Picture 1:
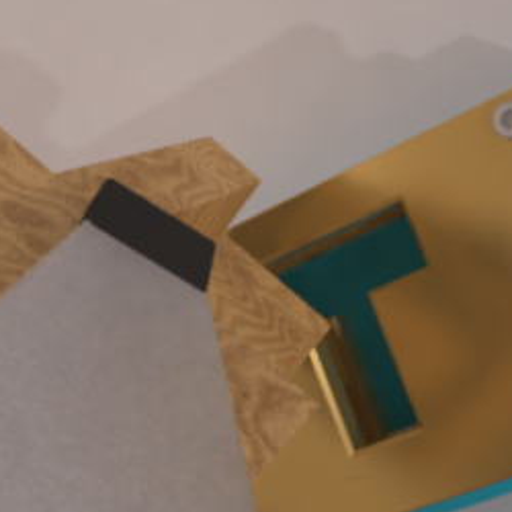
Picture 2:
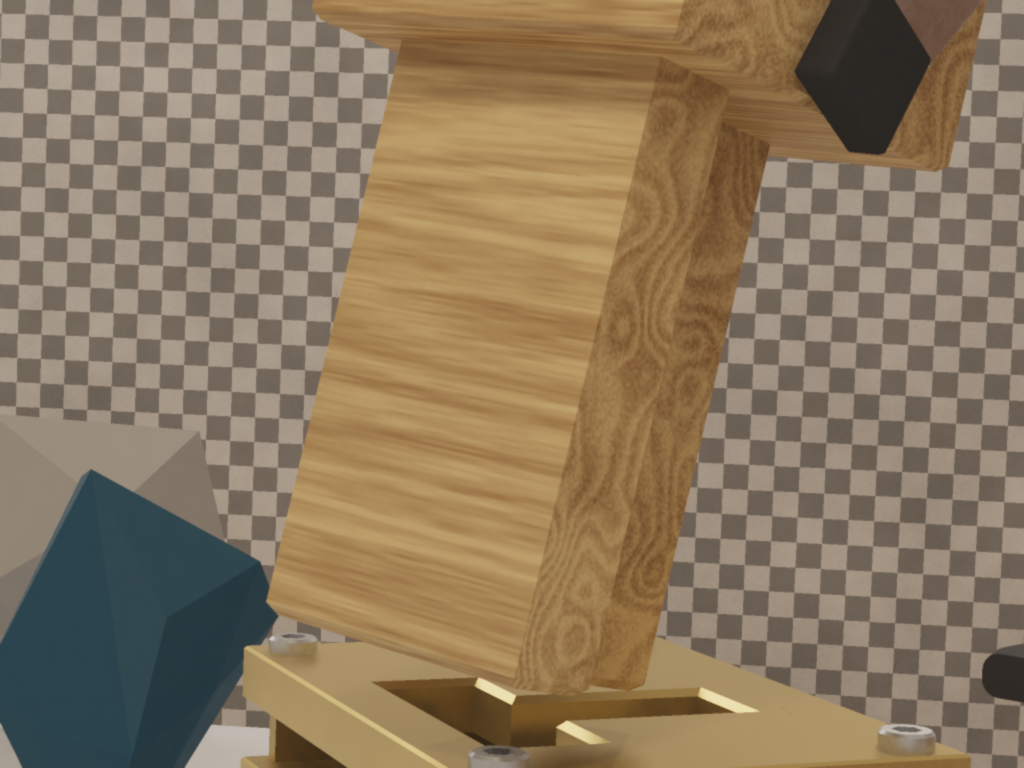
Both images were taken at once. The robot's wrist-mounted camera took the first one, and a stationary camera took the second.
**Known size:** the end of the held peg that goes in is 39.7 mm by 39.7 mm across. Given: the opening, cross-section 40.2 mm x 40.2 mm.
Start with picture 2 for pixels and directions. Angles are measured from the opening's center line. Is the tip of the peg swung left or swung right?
It's swung left.
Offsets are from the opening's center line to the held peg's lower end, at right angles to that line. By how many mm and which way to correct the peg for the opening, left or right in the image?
10.7 mm right
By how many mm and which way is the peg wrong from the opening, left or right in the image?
10.7 mm left
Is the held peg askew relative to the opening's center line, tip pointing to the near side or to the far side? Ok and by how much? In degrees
6° to the near side
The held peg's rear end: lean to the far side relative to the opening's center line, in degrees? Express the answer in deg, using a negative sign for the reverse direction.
+6
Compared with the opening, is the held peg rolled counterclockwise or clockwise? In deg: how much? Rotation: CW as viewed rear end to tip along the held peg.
25° counterclockwise
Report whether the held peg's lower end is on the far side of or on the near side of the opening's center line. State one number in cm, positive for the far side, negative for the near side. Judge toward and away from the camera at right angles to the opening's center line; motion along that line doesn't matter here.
-1.99
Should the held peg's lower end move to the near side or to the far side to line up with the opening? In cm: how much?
1.99 cm to the far side
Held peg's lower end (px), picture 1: [233, 282]
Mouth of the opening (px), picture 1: [346, 339]
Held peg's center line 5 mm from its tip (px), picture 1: [223, 288]
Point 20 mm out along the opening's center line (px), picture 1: [302, 349]
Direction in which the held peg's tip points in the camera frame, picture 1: [0.30, -0.18, 0.93]
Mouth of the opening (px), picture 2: [582, 706]
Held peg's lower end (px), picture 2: [496, 665]
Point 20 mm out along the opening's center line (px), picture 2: [588, 549]
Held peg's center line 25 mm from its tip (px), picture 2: [544, 459]
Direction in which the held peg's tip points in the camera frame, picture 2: [-0.23, 0.97, -0.05]
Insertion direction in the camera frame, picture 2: [-0.04, 1.00, 0.06]
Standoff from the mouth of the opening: 0.83 cm
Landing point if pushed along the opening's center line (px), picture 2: [493, 735]
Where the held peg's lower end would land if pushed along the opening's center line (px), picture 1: [253, 280]
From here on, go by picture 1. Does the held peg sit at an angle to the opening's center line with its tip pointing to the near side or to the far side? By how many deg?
4° to the far side
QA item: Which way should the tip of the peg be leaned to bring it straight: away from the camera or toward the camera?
The tip should be leaned 4° toward the camera.
